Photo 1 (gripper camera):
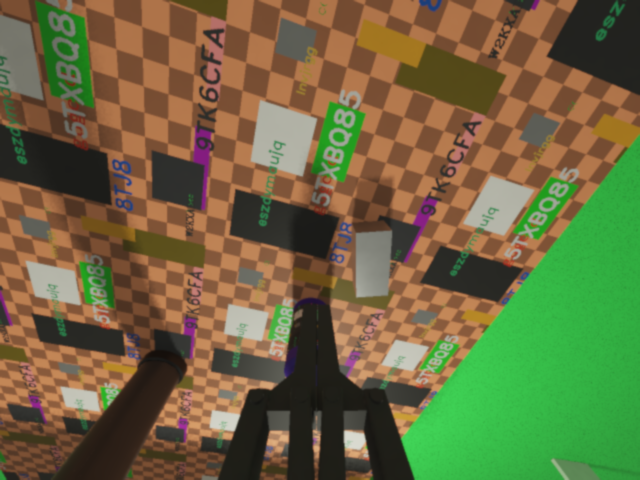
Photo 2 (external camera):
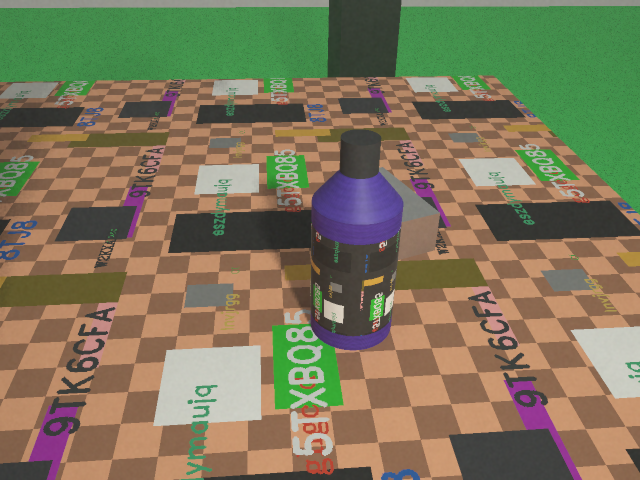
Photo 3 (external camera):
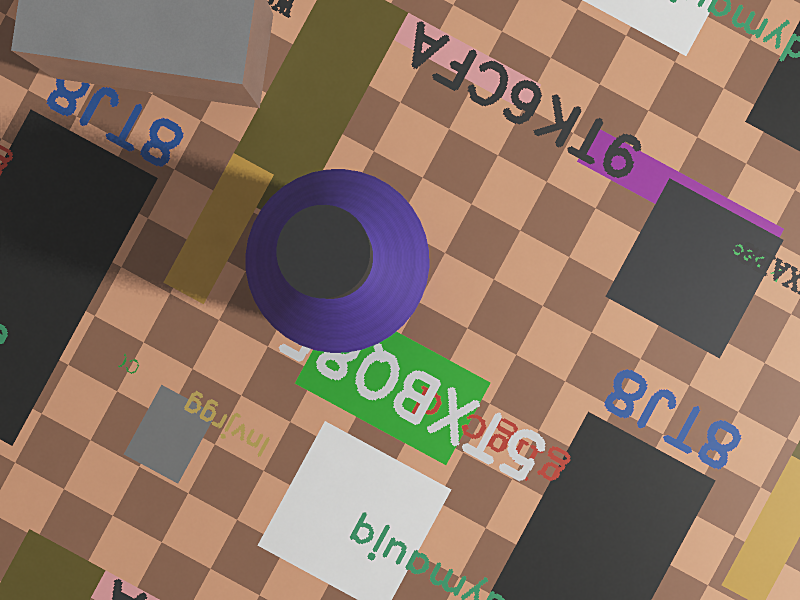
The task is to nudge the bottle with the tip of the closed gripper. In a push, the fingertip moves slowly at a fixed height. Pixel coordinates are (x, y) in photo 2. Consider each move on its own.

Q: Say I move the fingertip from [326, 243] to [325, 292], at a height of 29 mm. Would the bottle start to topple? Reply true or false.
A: false

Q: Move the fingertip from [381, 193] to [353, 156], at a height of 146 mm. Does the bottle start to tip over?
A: Yes.
